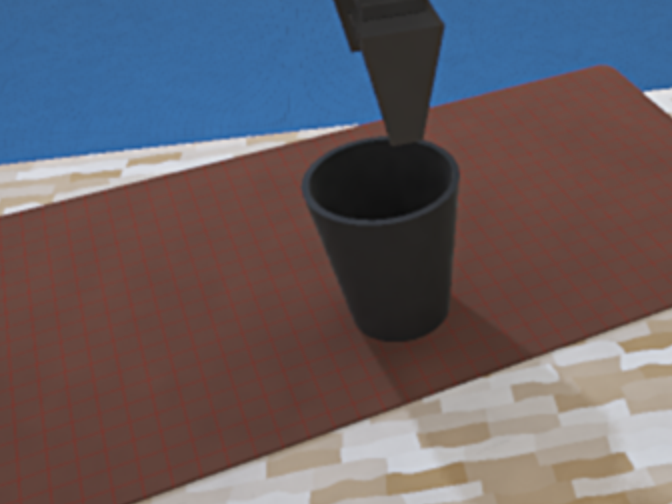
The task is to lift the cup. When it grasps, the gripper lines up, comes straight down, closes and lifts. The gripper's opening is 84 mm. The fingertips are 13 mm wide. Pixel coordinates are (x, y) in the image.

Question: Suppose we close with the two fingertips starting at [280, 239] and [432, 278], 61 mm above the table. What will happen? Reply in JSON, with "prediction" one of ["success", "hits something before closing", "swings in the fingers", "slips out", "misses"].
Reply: {"prediction": "slips out"}
